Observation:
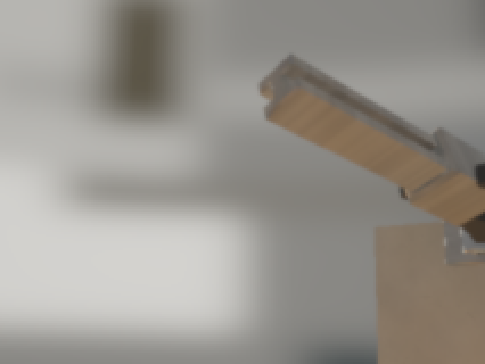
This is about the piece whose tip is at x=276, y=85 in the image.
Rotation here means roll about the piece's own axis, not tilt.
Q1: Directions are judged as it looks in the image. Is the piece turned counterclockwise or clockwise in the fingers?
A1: counterclockwise

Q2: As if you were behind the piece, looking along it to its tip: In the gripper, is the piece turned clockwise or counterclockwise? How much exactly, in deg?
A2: 26° clockwise

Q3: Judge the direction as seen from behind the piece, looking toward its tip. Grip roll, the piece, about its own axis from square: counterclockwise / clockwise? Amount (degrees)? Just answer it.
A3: 26° clockwise
